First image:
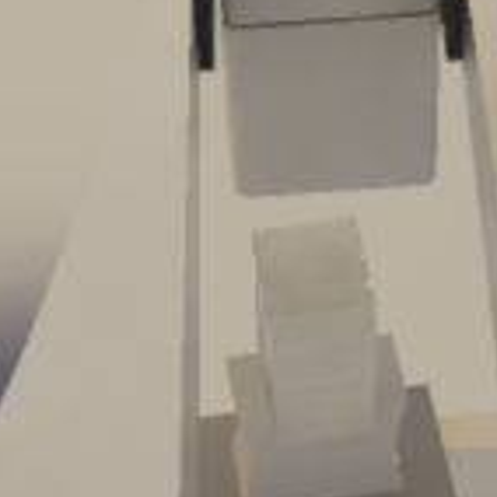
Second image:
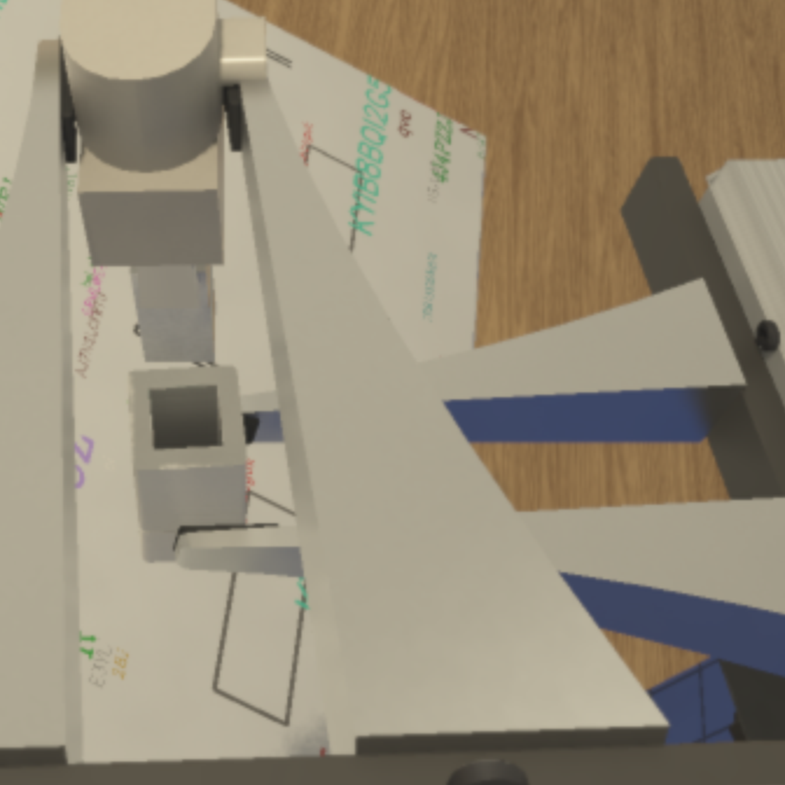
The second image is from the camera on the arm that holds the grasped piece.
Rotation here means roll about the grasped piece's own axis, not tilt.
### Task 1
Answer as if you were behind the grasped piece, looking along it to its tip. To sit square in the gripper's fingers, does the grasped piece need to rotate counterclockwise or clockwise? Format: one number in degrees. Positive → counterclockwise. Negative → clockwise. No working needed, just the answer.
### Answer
5
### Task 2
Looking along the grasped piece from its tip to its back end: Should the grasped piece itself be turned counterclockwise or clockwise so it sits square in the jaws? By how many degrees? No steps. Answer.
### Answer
clockwise, 5 deg
